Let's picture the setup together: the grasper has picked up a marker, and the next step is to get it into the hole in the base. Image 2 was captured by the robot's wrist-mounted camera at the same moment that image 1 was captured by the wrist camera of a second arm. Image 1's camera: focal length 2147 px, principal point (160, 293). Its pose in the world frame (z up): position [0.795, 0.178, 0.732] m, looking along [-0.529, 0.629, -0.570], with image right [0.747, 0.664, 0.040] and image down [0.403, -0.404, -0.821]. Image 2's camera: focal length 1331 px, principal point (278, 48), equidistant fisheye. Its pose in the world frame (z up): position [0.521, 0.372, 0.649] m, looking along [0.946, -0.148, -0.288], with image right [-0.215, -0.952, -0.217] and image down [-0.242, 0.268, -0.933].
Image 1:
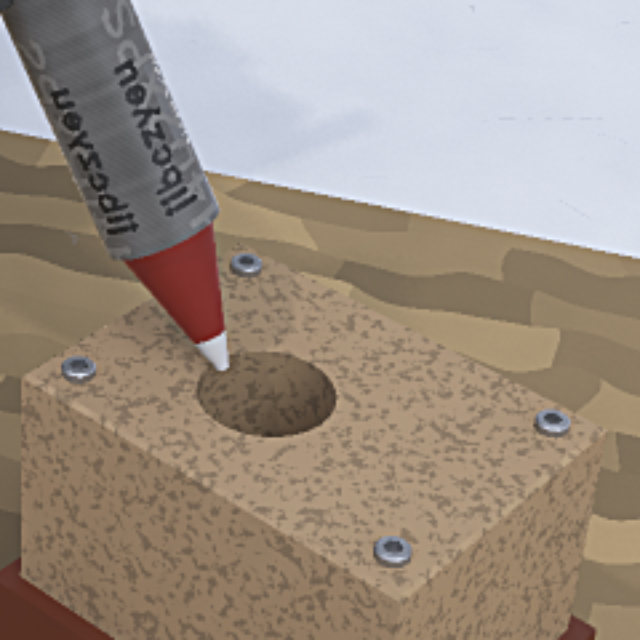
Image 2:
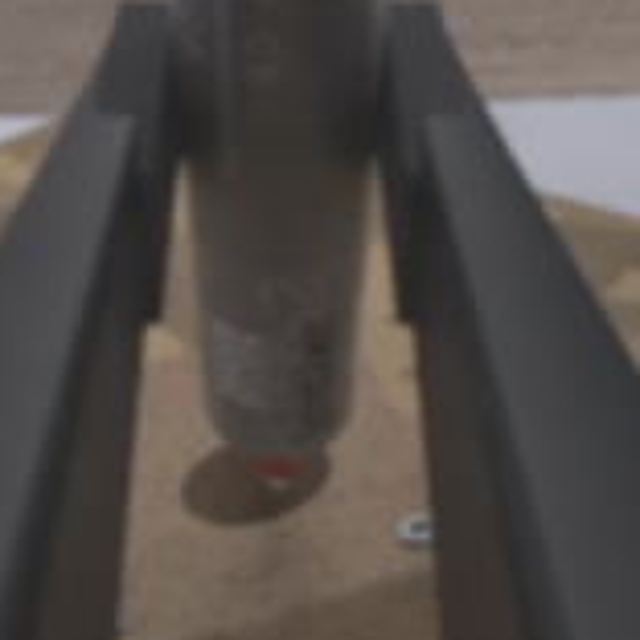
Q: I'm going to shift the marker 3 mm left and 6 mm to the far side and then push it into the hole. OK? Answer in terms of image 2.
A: No. Swing the marker's rear end 7° left and 29° to the far side, pivoting on its bottom. Then make that move, and slide it straight in.
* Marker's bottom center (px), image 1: (223, 368)
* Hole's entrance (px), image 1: (266, 393)
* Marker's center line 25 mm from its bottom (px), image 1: (152, 205)
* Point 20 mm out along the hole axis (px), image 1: (276, 271)
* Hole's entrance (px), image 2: (255, 477)
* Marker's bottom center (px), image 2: (278, 483)
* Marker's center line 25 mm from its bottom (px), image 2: (278, 374)
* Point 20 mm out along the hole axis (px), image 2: (216, 342)
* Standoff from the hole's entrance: 2 mm
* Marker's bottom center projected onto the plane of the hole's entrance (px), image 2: (283, 498)
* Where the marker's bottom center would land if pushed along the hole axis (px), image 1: (222, 381)
